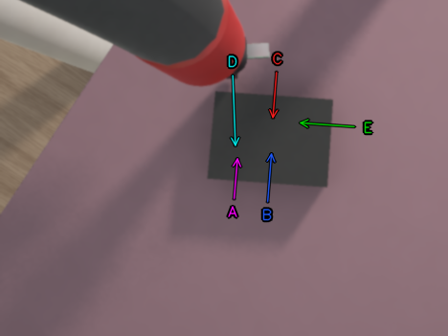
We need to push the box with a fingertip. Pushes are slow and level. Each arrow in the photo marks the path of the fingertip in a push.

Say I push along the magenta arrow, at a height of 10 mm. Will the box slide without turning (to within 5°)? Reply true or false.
false
